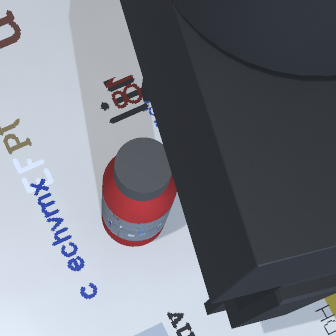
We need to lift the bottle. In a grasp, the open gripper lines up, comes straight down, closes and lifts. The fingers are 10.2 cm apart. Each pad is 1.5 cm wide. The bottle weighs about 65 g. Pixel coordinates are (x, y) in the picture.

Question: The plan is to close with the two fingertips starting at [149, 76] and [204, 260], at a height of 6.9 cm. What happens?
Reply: It slips out as the fingers close.
